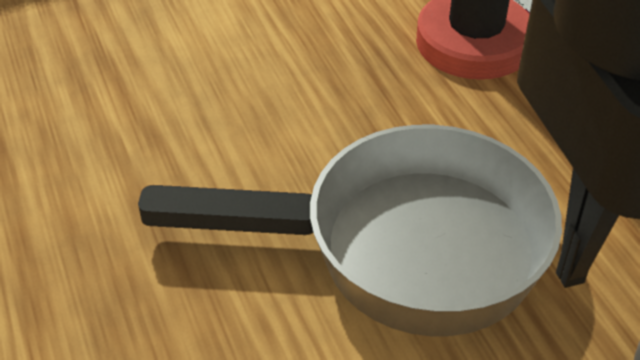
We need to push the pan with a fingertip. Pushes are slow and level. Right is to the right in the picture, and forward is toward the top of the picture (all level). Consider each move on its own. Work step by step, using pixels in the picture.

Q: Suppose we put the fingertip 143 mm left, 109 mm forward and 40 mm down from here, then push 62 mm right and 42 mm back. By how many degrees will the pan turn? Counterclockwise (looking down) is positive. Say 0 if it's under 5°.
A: Center of mass: (418, 235)
Path: (297, 178) to (399, 229)
Looking along the push, its line passes 18 mm right of the center of mass.
Pushing on the right turns it counterclockwise.
Answer: 18

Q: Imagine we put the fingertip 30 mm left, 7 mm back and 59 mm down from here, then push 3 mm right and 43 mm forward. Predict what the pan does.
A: Center of mass: (418, 235)
Path: (497, 354) to (493, 292)
Looking along the push, its line passes 44 mm right of the center of mass.
Pushing on the right turns it counterclockwise.
Answer: It slides, and turns counterclockwise by about 10° (seen from above).

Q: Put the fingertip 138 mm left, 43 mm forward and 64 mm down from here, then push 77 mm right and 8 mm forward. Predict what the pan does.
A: Center of mass: (418, 235)
Path: (304, 286) to (433, 276)
Looking along the push, its line passes 29 mm right of the center of mass.
Pushing on the right turns it counterclockwise.
Answer: It slides, and turns counterclockwise by about 20° (seen from above).

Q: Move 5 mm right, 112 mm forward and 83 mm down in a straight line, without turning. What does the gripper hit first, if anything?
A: Path of the gripper's tip: (570, 277) to (522, 222)
Height above the table: 72 mm to -12 mm
After 58 mm, a finger hits the pan at (552, 257).
Answer: The pan

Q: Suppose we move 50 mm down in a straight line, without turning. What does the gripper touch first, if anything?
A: Path of the gripper's tip: (570, 277) to (552, 334)
Height above the table: 72 mm to 22 mm
Nothing is in the way.
Answer: Nothing

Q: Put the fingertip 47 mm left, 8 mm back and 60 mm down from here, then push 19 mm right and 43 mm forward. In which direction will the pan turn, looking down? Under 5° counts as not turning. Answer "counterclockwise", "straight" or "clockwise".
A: Center of mass: (418, 235)
Path: (467, 356) to (492, 294)
Looking along the push, its line passes 55 mm right of the center of mass.
Pushing on the right turns it counterclockwise.
Answer: counterclockwise
